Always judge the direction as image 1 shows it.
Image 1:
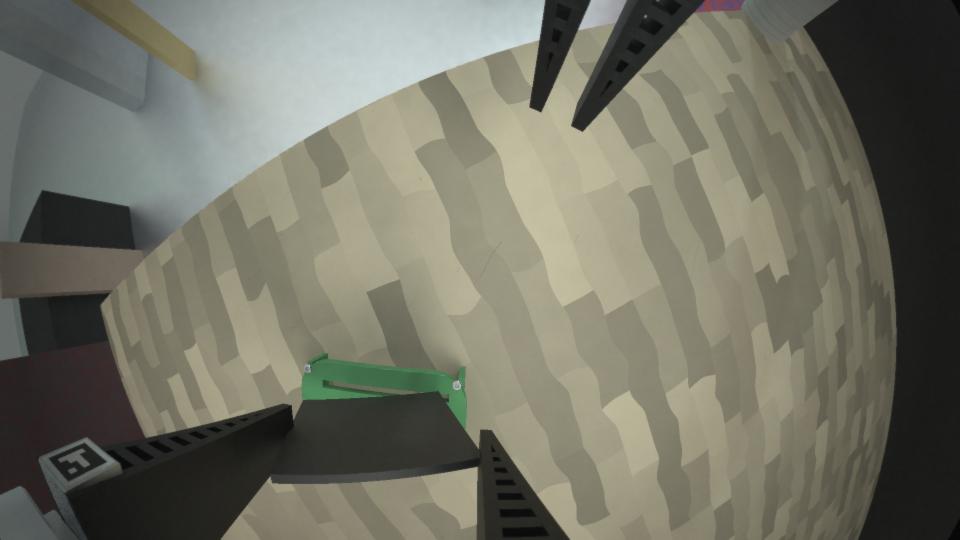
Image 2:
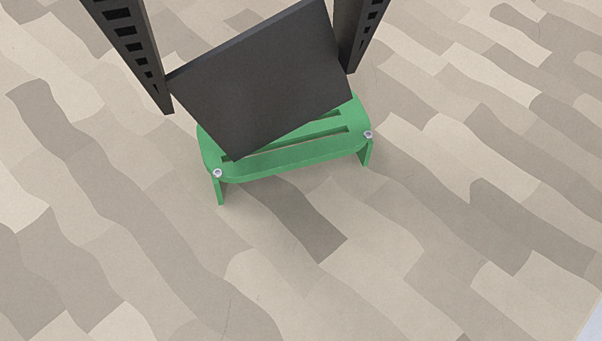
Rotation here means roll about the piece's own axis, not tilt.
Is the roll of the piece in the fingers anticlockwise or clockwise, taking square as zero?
anticlockwise

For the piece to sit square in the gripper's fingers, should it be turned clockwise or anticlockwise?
clockwise
